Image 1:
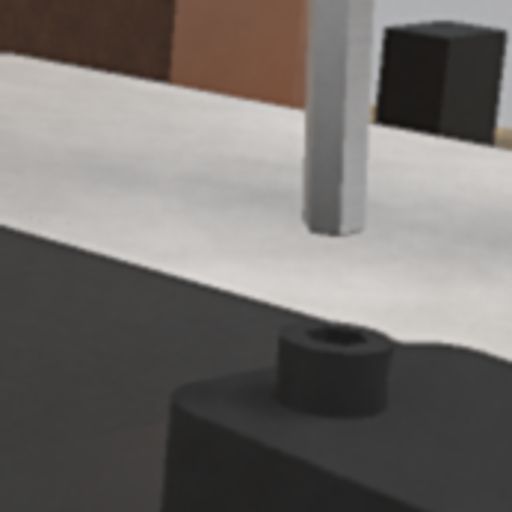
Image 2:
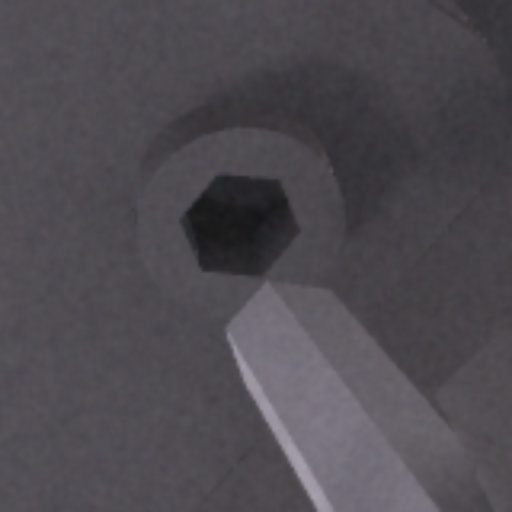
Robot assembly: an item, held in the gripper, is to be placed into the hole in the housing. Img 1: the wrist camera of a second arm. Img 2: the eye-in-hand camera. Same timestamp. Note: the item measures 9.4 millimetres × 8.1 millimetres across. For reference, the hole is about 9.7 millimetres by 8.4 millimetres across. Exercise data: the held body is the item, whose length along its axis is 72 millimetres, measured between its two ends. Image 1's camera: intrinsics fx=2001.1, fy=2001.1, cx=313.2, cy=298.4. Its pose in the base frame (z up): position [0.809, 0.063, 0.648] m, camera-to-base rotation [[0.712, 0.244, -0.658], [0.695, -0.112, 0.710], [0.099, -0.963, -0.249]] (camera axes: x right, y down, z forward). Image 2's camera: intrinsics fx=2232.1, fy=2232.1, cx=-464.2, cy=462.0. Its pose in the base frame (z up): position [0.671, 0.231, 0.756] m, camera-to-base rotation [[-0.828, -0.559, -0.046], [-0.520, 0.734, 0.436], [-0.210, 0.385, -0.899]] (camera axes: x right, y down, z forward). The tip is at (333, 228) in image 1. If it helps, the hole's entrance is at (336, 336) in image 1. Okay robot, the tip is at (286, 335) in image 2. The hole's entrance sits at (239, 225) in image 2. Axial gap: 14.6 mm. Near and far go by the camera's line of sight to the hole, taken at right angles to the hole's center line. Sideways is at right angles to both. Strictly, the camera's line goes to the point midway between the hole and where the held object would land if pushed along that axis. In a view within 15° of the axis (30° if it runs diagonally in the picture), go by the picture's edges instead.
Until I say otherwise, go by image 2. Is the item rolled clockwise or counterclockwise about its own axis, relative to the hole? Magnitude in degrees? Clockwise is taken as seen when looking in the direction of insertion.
3 degrees clockwise

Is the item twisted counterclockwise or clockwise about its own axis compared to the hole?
clockwise

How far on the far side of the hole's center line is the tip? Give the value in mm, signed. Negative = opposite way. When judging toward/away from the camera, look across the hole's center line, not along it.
+4.9

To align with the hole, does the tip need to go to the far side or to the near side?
near side

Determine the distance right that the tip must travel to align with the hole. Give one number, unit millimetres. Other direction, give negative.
-1.3

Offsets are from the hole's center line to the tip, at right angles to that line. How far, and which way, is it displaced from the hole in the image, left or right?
1.3 mm right

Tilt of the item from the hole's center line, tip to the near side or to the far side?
far side

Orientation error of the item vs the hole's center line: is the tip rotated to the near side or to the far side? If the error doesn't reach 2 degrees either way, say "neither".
far side

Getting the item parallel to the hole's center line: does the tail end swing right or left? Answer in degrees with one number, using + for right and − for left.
-5
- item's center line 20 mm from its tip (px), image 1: (337, 91)
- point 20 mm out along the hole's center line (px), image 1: (351, 199)
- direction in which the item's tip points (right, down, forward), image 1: [-0.03, 0.93, 0.35]
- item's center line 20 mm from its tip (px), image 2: (331, 399)
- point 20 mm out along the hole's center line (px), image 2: (259, 304)
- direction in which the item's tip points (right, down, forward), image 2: [0.16, -0.27, 0.95]
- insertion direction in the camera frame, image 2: [0.21, -0.39, 0.90]
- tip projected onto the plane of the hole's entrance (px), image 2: (269, 276)
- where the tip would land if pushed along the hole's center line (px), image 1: (323, 326)
